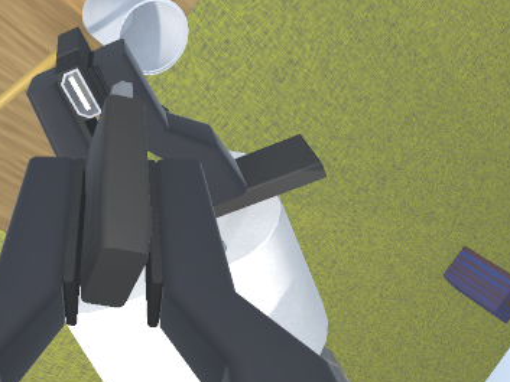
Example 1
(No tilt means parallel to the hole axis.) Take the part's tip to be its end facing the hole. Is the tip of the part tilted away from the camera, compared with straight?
No

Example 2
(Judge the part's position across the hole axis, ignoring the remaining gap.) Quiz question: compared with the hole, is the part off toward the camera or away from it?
Toward it

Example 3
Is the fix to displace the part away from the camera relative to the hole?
Yes

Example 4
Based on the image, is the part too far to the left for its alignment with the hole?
No

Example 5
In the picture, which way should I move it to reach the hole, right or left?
left

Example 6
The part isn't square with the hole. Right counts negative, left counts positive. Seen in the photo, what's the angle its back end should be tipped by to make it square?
-5°

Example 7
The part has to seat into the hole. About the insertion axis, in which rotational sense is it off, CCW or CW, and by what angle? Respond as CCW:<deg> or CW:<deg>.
CW:39

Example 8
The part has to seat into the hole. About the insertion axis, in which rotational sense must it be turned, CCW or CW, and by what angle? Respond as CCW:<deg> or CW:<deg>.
CCW:39
